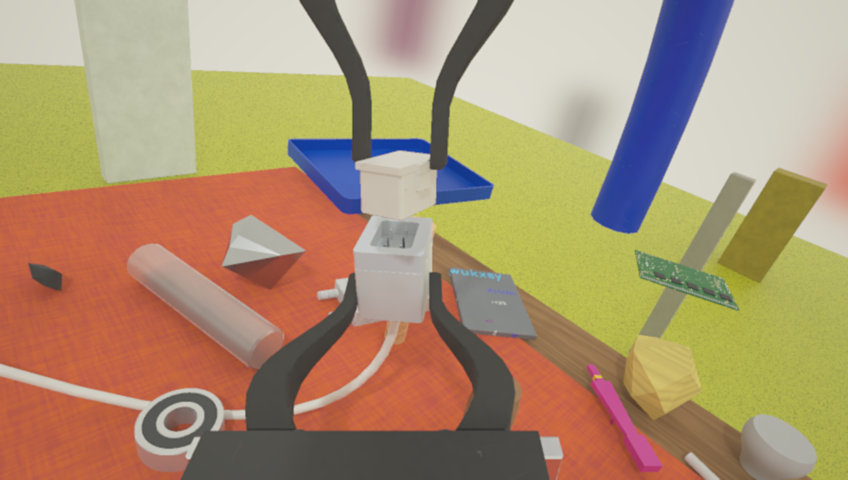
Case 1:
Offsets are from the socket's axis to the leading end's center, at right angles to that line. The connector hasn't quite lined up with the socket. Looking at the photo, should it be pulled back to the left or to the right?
It should be pulled back to the left.
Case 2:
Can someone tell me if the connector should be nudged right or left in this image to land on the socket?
It should be nudged left.
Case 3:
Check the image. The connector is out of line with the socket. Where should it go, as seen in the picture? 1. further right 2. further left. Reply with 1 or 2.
2
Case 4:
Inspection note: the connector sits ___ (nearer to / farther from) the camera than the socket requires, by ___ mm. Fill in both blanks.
Nearer to, 24 mm
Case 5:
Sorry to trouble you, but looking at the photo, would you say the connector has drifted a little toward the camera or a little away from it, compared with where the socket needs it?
toward
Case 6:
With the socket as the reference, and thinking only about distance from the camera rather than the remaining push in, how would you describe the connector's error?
Closer to the camera than the target
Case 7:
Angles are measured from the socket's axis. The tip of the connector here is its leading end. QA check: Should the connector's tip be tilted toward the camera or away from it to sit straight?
The tip should be tilted 7° away from the camera.
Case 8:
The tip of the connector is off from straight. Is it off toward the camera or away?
toward
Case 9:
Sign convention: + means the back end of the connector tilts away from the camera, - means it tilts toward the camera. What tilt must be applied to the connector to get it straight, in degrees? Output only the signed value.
-7
